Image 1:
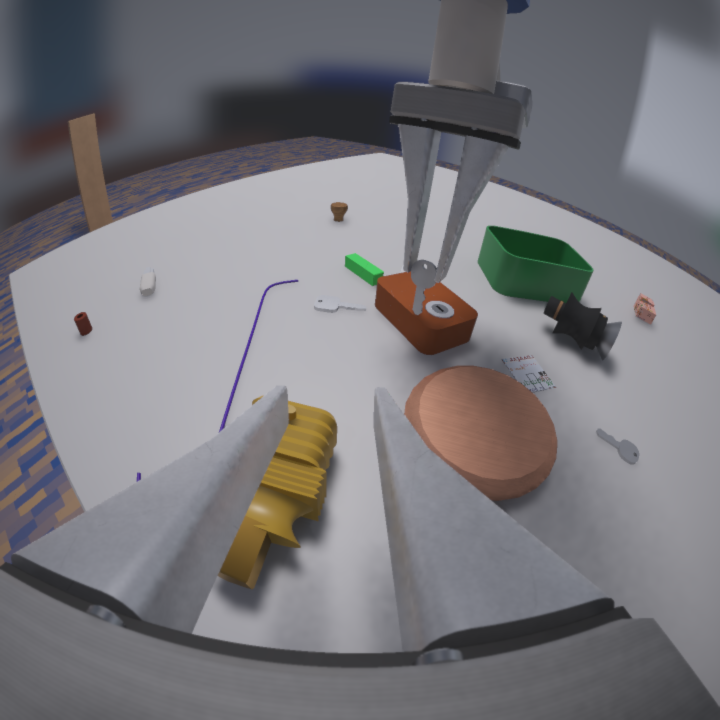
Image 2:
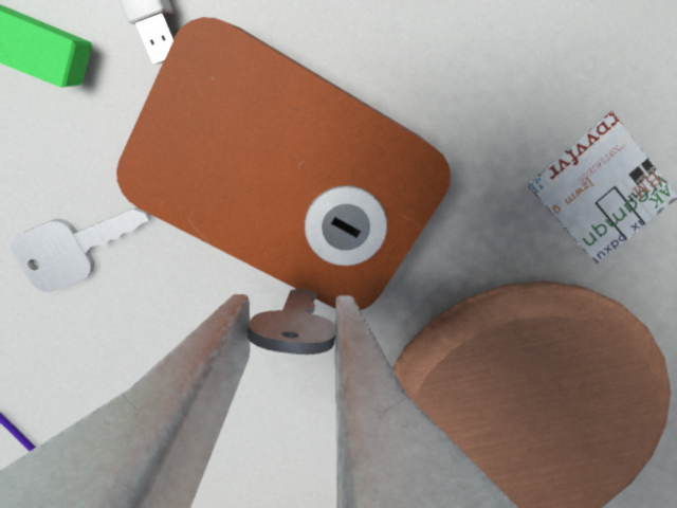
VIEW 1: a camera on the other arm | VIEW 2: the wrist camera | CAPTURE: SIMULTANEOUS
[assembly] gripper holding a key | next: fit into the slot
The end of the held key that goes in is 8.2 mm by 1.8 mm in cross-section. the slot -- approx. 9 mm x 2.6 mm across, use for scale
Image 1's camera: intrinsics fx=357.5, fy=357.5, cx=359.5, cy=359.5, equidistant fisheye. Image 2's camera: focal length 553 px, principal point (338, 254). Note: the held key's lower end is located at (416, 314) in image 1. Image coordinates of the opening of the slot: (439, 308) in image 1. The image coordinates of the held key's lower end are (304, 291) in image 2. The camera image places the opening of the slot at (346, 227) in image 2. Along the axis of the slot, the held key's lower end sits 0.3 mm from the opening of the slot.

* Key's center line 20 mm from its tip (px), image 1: (421, 291)
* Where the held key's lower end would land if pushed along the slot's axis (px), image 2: (304, 291)
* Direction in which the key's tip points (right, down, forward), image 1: [-0.09, 0.82, 0.57]

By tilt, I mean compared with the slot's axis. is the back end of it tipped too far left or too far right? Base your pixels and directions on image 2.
left
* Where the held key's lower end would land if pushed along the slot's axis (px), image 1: (416, 314)

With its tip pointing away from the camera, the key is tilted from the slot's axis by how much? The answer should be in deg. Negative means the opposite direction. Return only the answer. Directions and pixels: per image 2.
7.3

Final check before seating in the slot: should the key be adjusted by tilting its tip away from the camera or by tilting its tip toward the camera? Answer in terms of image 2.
It should be adjusted by tilting its tip 7.3° toward the camera.

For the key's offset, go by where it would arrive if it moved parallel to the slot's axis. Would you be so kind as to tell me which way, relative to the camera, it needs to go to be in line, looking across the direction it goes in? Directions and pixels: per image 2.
Toward the camera

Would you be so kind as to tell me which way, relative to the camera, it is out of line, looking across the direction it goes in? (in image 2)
Away from the camera
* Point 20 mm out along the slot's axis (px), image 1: (445, 288)

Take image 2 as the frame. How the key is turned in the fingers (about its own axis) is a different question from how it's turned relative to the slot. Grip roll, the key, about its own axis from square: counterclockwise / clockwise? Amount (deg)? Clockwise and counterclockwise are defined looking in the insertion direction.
5.7 degrees clockwise

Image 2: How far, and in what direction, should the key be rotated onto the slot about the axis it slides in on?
23.3 degrees clockwise

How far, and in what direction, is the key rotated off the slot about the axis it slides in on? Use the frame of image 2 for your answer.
23.3 degrees counterclockwise
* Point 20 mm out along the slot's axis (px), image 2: (349, 249)
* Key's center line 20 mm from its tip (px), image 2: (298, 312)
